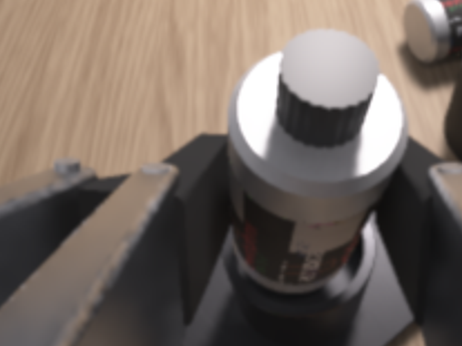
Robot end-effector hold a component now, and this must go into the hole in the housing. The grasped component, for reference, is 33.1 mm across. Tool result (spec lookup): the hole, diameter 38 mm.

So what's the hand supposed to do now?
Swing the component's top 5.6 degrees to the left and 3.6 degrees further from the camera, pivoting on its lower end. Shift the component 1.9 mm to the right. Then slide it straight in.
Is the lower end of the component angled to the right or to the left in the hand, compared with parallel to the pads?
left
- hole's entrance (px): [298, 243]
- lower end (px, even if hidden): [291, 238]
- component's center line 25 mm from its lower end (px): [300, 202]
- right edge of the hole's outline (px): [364, 240]
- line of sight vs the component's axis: 21.4 degrees
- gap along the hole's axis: 3.6 mm
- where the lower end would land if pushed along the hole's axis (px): [292, 243]
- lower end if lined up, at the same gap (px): [298, 238]
